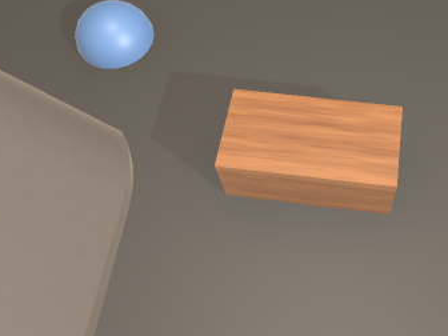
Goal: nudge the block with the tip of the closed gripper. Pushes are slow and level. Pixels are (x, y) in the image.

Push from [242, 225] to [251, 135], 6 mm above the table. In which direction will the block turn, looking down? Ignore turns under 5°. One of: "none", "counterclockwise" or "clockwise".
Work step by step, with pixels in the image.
In the image, it goes mostly up.
The center of mass is at [312, 152]. Projected to the push's height, it's at [312, 162].
The push's line passes left of the center of mass.
Pushing up, left of the center of mass, turns it clockwise.
Answer: clockwise
